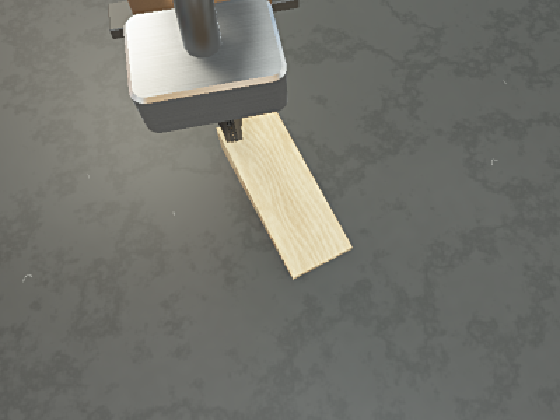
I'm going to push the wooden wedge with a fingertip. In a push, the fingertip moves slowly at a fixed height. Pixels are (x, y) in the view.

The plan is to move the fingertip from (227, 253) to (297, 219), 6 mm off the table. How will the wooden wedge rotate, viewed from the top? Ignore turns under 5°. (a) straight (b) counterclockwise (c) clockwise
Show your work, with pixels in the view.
In the view, it goes mostly right.
The center of mass is at (272, 173).
The push's line passes below the center of mass.
Pushing right, below the center of mass, turns it counterclockwise.
Answer: b
